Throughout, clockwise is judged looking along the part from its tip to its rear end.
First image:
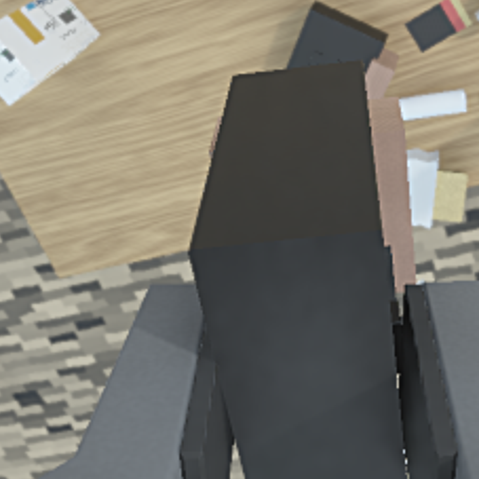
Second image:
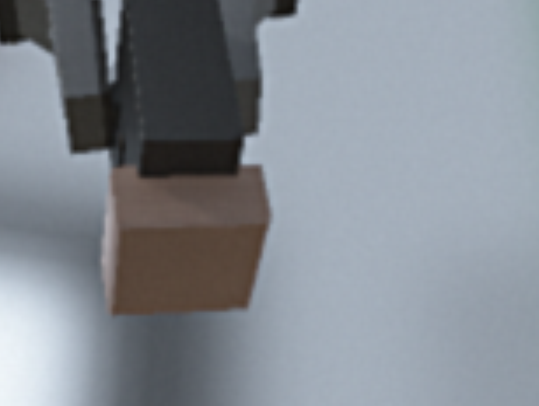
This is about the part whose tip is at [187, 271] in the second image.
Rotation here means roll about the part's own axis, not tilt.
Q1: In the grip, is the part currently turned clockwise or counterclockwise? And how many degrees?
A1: clockwise, 7°
